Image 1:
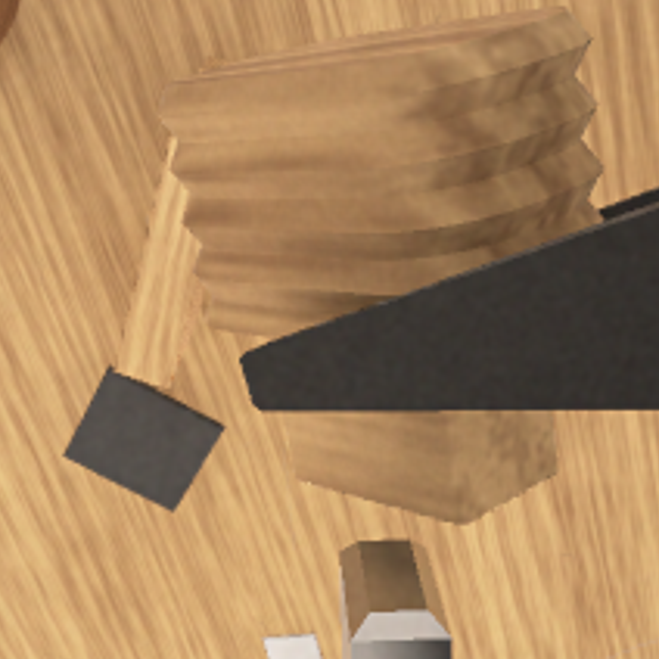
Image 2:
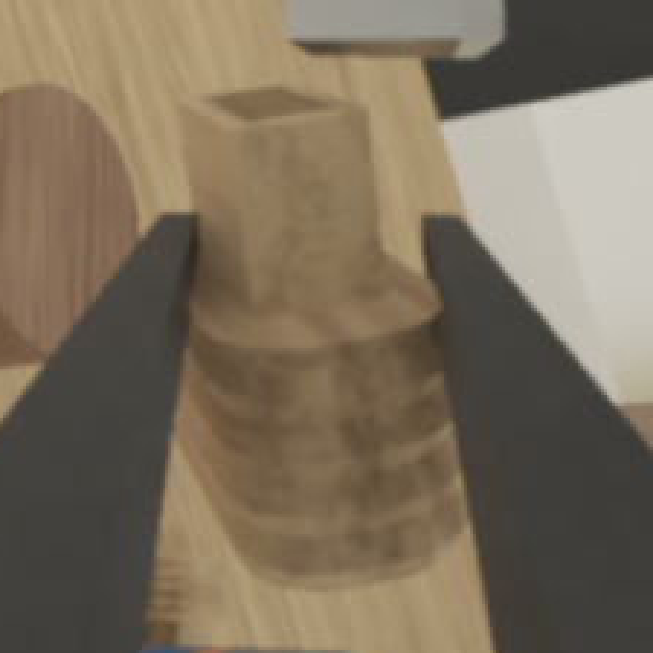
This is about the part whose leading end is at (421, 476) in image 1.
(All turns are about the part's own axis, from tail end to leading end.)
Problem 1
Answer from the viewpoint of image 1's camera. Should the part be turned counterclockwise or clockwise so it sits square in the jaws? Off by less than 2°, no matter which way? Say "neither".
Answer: Counterclockwise
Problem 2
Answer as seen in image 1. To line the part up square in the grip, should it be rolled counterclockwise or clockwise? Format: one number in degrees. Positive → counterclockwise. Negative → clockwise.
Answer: 18
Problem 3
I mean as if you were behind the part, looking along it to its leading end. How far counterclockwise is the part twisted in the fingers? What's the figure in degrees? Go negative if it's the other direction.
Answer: -18
